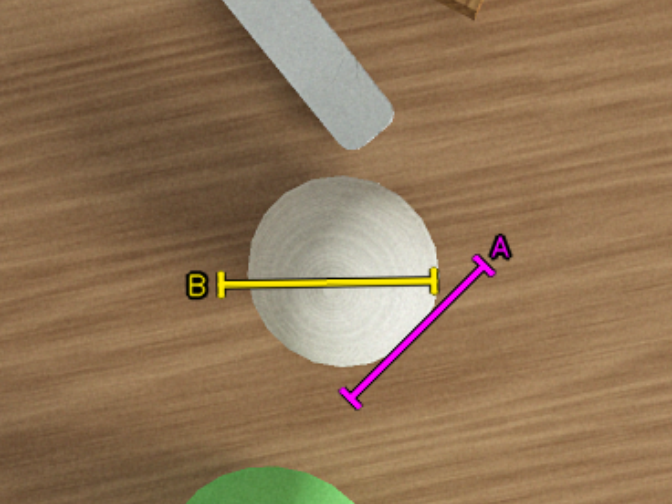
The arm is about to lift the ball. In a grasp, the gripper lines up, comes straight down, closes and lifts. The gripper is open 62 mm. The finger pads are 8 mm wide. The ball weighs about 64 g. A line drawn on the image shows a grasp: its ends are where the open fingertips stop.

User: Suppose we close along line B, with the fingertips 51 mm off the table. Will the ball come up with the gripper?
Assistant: No
